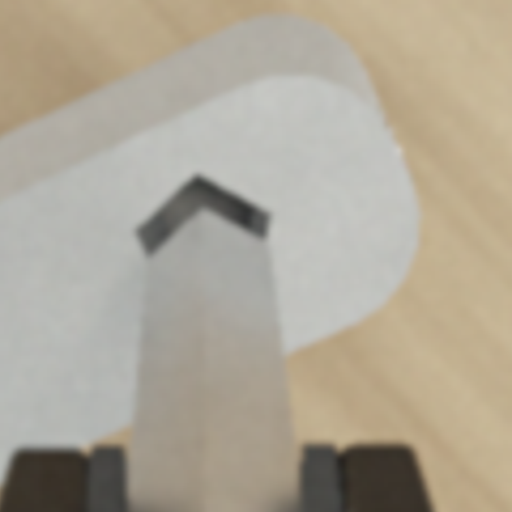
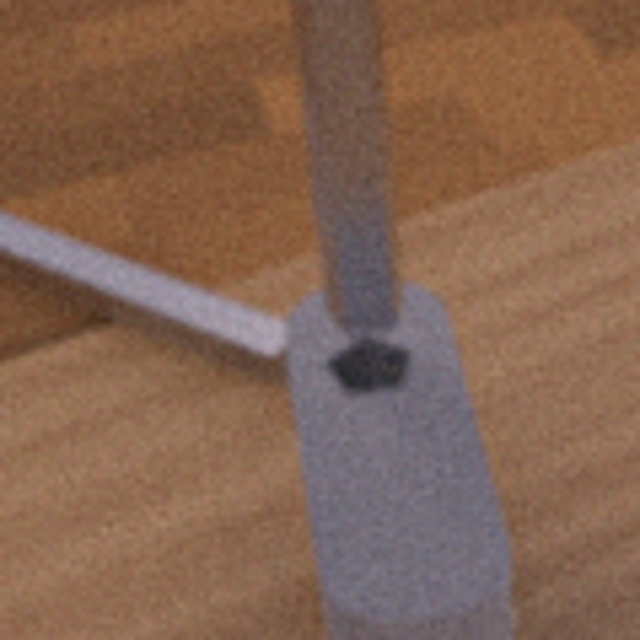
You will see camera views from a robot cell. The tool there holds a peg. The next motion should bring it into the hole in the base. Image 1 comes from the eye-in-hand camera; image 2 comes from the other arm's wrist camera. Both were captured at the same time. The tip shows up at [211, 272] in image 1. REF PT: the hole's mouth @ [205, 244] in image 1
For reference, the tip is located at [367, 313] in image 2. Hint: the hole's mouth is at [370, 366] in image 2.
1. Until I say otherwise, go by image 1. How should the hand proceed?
It's lined up and straight, so guide it straight in.
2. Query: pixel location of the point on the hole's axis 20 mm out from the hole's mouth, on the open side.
[206, 297]
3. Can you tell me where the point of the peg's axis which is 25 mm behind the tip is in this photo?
[212, 347]
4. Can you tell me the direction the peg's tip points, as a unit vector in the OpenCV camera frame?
[-0.02, -0.42, 0.91]
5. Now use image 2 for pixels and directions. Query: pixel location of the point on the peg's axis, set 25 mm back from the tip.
[353, 178]
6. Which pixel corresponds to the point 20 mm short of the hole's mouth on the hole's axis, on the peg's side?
[359, 264]
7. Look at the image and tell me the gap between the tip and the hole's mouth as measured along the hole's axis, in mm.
10.3
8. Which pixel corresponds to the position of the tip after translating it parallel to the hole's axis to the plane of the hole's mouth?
[372, 364]
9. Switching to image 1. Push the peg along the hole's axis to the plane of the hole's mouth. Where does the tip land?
[210, 245]
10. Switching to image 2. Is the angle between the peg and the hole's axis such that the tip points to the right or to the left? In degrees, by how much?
0°
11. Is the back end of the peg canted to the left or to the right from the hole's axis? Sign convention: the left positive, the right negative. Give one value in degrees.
0
